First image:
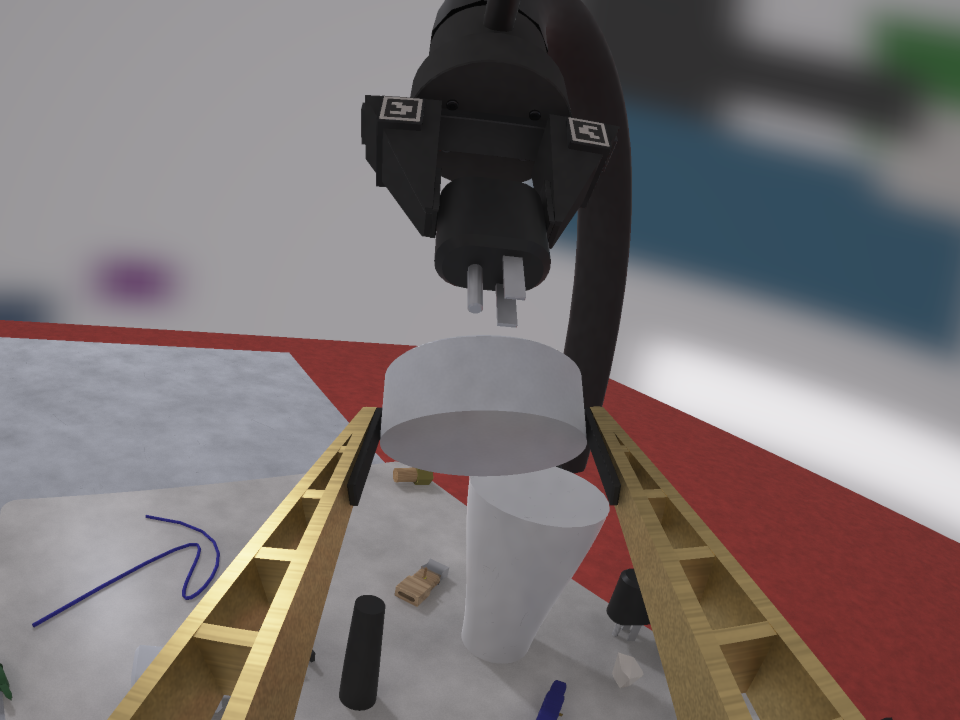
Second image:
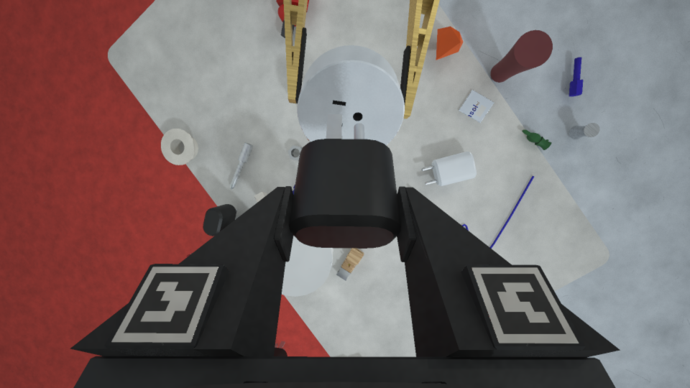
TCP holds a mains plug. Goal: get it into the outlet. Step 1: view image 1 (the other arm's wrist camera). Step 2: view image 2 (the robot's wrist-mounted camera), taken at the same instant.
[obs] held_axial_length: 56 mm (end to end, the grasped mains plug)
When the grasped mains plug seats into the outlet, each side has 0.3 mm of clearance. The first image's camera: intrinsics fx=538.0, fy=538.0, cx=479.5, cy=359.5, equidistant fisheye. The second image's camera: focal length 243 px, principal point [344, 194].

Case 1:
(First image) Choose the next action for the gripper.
Swing the mains plug's rear end 9 degrees closer to the camera, pivoting on its tip. Roll it 8 degrees clockwise, as seen from its rear end. Shift the mains plug 2 mm left and 6 mm farther from the camera. Then slide it straight in.
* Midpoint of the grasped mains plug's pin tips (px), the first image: [494, 311]
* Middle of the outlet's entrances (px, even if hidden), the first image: [490, 381]
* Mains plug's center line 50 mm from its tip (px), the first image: [490, 210]
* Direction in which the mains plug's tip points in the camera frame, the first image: [0.01, 0.80, -0.60]
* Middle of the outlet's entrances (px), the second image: [347, 115]
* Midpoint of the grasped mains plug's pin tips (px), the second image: [346, 126]
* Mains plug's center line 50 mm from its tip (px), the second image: [344, 223]
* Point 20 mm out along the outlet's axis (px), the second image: [347, 137]
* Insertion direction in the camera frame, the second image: [0.00, -0.75, 0.66]
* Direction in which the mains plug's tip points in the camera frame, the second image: [0.01, -0.84, 0.54]
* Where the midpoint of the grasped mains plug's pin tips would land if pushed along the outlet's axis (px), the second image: [346, 104]
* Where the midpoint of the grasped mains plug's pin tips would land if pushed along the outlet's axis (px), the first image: [495, 372]
